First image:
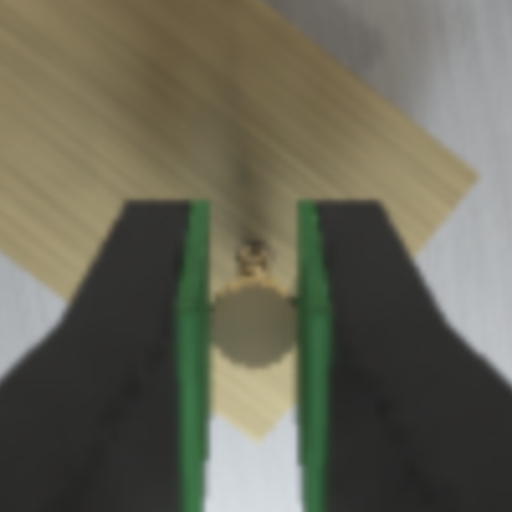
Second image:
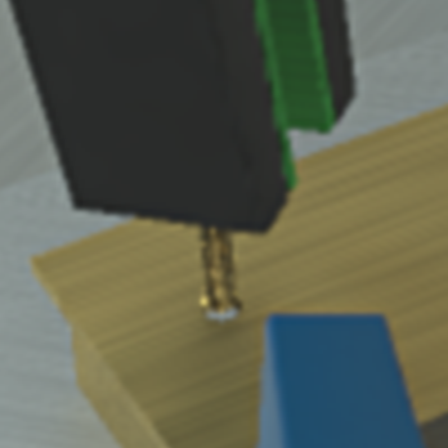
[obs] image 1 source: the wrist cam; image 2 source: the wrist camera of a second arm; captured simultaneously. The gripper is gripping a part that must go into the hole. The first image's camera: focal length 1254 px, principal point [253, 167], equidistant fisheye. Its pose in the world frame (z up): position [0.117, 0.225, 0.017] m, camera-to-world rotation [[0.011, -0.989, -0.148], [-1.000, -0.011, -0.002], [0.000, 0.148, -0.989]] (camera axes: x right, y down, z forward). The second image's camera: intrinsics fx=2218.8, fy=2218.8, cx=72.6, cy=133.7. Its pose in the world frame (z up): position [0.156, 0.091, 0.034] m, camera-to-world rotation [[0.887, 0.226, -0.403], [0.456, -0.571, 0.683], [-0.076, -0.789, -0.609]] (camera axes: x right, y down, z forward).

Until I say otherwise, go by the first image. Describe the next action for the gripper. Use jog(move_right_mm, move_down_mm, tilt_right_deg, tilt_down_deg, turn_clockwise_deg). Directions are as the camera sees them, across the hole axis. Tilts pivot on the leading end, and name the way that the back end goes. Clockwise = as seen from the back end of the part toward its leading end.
jog(0.1, -0.2, 0, 0, 0)
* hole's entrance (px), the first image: [254, 257]
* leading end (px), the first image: [253, 259]
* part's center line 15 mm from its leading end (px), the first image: [254, 299]
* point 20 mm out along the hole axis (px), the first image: [255, 311]
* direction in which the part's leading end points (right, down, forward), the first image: [0.00, -0.15, 0.99]
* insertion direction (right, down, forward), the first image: [0.00, -0.15, 0.99]
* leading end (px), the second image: [220, 303]
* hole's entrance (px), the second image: [221, 306]
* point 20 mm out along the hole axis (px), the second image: [213, 131]
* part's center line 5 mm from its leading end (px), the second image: [218, 261]
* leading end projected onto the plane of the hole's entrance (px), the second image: [220, 304]
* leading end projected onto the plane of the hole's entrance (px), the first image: [253, 259]
